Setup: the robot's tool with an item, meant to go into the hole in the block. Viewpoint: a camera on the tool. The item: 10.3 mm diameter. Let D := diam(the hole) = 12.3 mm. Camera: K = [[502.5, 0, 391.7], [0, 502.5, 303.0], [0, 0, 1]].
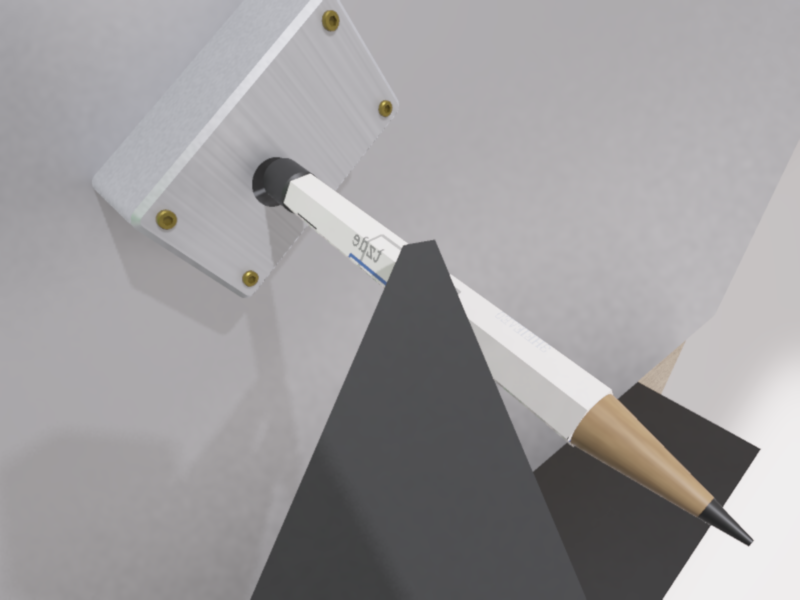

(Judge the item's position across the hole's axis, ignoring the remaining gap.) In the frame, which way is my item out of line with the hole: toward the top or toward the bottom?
top

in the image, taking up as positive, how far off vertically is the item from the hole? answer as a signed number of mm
+1.8 mm

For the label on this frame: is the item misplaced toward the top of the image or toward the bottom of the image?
Top

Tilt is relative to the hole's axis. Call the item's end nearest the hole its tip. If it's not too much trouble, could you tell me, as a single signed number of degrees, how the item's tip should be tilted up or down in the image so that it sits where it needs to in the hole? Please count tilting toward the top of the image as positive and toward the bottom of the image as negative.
-6°

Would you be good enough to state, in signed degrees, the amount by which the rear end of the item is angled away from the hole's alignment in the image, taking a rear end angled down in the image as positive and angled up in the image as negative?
+6°
